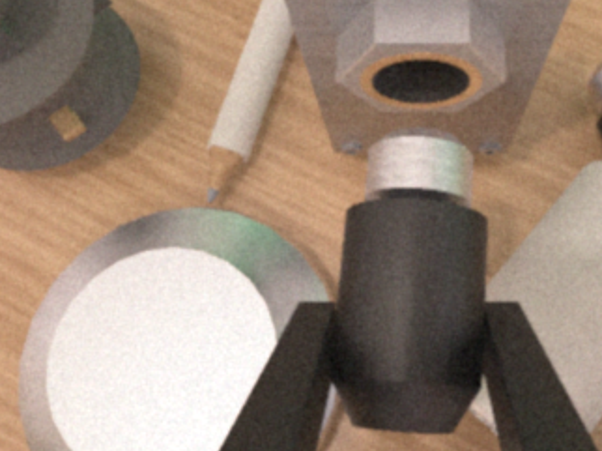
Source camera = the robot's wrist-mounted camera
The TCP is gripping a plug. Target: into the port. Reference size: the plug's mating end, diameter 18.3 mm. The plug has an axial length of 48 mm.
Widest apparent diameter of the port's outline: 99 px
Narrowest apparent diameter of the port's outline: 45 px
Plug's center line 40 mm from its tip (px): [406, 377]
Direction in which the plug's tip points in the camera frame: [0.07, -0.96, 0.28]
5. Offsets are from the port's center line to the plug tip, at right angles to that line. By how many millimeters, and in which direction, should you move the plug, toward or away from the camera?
4.6 mm away from the camera
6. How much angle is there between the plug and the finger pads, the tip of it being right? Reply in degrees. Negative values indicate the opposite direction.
3.9
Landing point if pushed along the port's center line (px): [421, 71]
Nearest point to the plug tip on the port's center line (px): [421, 150]
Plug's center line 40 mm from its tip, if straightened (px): [423, 377]
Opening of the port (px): [420, 82]
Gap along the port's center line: 13.6 mm
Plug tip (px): [422, 141]
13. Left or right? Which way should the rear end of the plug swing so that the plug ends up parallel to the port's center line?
Right
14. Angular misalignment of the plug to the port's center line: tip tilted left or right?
Right
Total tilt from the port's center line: 3.9 degrees
